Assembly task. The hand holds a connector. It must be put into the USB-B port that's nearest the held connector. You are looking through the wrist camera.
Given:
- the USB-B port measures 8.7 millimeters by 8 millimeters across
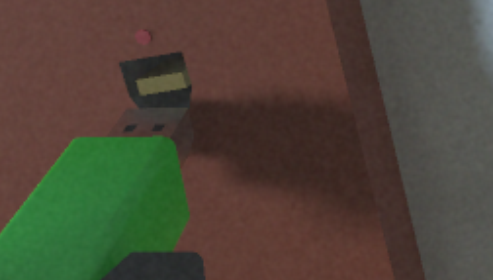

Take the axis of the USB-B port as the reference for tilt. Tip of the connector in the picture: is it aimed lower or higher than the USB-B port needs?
higher
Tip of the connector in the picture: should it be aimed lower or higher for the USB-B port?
lower
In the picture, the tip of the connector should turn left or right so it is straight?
right
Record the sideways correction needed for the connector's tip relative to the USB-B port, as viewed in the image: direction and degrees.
Right, 1.5°
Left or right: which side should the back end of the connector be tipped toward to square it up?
Left
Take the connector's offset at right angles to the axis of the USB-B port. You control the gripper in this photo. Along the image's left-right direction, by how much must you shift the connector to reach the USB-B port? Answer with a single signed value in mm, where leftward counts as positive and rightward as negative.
+1 mm
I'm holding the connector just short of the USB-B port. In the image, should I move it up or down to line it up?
up
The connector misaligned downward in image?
Yes
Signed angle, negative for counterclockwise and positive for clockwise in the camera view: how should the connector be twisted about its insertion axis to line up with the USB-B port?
-9.7°
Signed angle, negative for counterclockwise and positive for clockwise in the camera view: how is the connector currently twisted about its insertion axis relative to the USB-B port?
9.7°
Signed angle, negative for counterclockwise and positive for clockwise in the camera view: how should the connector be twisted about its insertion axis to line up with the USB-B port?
-9.7°
